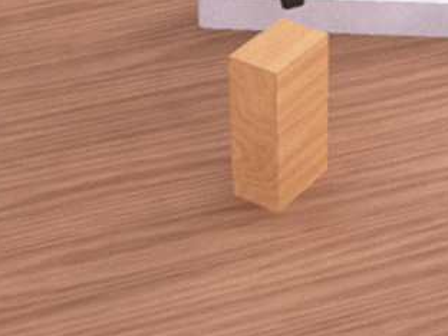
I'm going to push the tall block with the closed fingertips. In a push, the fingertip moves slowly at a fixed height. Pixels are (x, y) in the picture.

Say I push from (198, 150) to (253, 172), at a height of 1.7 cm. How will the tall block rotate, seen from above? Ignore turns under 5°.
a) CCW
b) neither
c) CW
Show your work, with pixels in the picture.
In the picture, it goes mostly right.
The center of mass is at (279, 115). Projected to the push's height, it's at (280, 154).
The push's line passes below the center of mass.
Pushing right, below the center of mass, turns it counterclockwise.
Answer: a
